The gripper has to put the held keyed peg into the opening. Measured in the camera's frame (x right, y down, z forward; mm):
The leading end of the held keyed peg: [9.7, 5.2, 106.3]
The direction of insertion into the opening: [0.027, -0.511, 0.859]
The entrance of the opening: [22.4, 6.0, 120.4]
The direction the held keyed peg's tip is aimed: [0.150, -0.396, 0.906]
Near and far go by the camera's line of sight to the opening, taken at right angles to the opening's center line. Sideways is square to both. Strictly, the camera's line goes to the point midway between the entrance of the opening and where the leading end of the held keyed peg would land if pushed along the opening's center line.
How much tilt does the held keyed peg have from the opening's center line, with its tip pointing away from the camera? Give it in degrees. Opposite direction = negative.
8.4
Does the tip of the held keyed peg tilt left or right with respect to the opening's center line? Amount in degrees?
right, 5.5 degrees
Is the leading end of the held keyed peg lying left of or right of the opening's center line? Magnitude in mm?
left, 10.4 mm
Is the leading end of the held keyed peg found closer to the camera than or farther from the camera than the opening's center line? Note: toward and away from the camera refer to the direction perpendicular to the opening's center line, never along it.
closer
